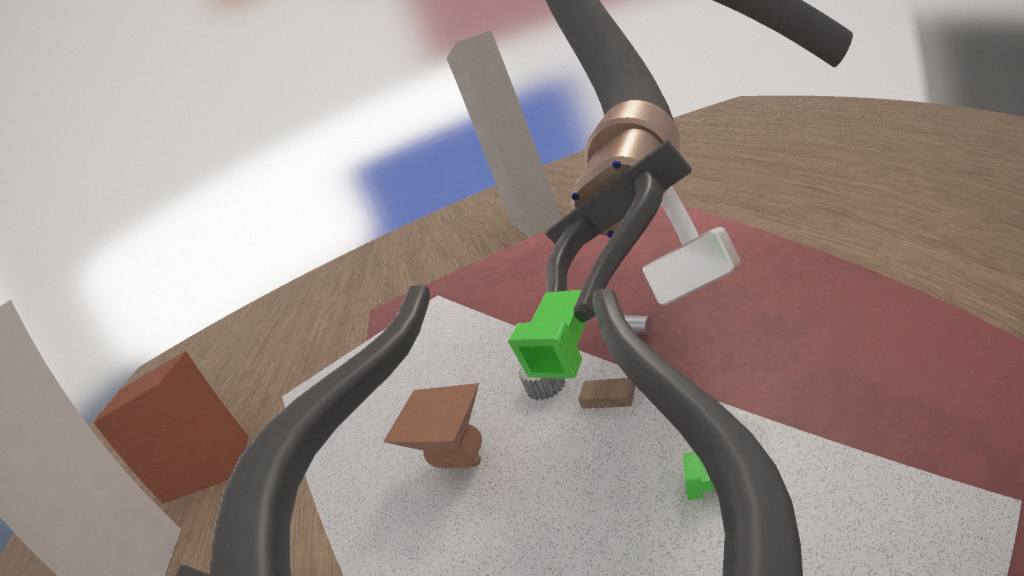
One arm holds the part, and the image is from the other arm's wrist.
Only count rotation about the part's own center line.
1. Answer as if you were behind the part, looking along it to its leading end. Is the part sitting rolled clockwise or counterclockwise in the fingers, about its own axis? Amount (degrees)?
Counterclockwise, 25°
